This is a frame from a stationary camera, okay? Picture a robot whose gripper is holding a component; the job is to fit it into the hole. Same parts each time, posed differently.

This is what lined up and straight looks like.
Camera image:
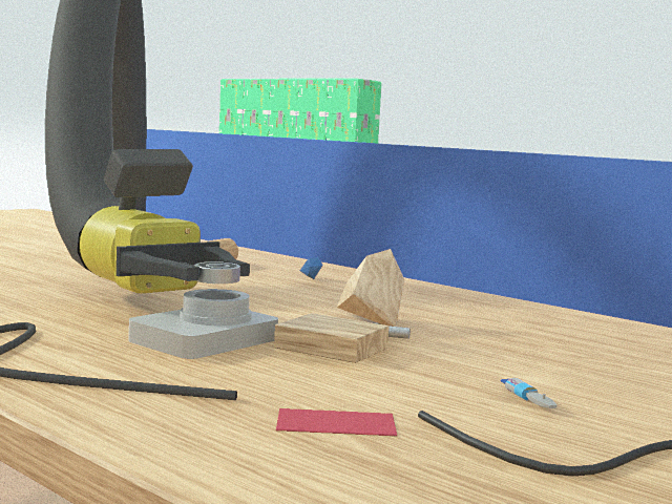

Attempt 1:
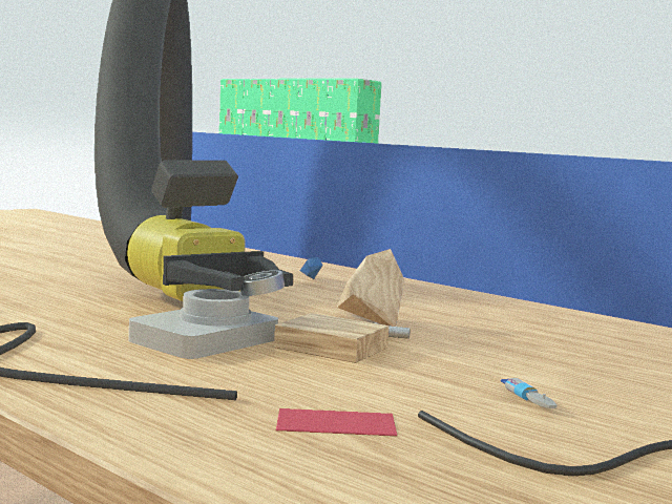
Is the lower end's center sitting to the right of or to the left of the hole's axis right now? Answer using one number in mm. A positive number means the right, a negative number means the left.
34.3
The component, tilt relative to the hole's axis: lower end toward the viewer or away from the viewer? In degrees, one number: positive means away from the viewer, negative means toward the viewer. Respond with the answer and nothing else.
1
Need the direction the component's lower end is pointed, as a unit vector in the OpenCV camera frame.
[0.17, 0.97, 0.17]

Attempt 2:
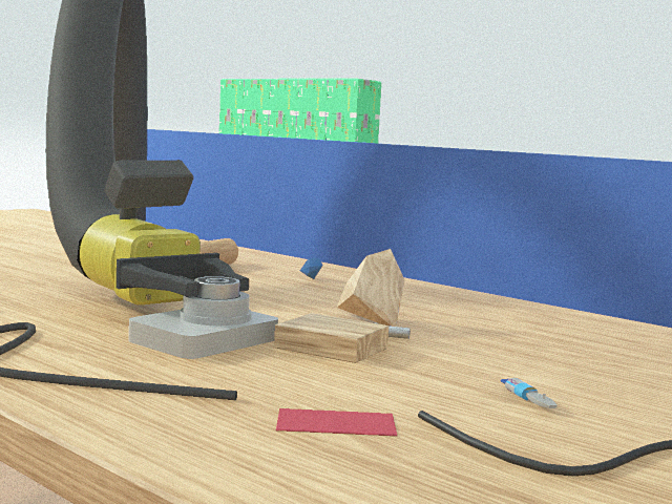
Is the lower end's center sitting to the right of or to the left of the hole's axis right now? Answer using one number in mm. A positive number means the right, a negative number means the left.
0.0
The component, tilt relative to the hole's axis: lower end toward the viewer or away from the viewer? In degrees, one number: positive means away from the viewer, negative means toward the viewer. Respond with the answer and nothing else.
0
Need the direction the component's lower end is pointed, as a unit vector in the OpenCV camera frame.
[-0.05, 0.99, 0.14]

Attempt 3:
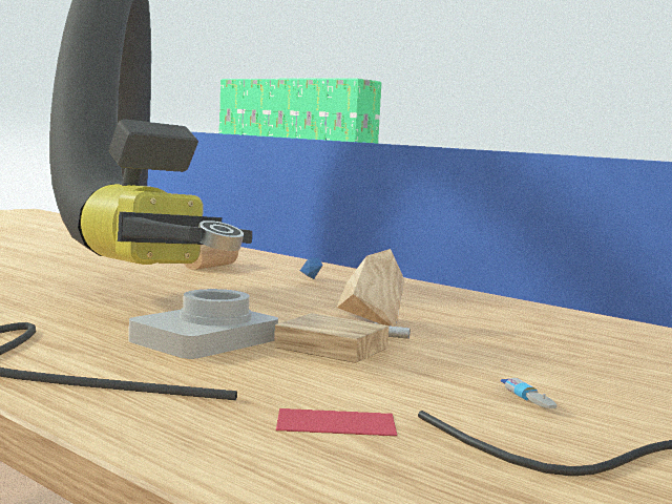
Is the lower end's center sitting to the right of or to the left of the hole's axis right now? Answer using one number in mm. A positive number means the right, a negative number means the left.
-0.1
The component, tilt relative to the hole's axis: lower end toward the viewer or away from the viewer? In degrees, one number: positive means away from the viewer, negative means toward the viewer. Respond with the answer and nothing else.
10
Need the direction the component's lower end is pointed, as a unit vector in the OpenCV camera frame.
[-0.27, 0.93, 0.27]

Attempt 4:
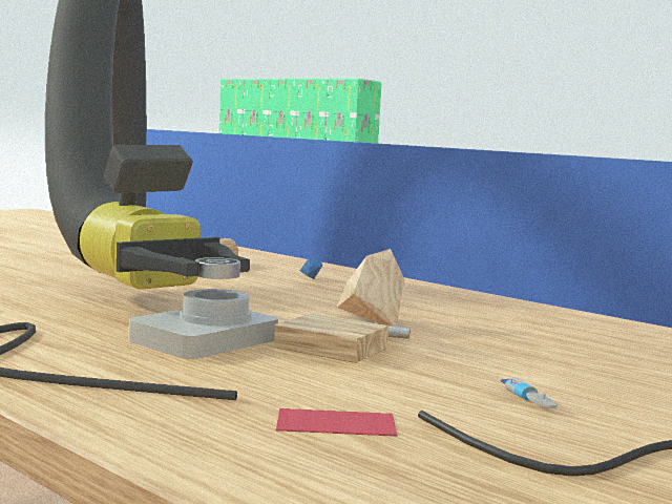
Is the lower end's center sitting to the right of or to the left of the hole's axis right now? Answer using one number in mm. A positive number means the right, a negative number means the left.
0.0
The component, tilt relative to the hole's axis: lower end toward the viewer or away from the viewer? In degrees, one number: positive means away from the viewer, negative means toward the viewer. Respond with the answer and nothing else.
0
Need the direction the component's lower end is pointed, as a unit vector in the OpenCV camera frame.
[-0.05, 0.99, 0.13]

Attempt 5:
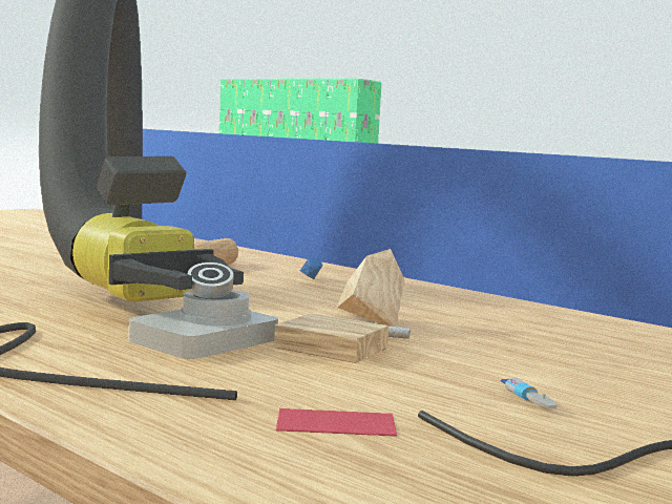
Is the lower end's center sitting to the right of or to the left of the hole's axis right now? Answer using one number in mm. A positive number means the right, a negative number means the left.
-4.9
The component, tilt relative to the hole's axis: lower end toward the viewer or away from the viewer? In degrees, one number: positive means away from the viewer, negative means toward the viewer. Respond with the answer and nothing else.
21
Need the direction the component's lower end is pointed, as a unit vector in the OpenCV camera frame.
[-0.10, 0.87, 0.48]
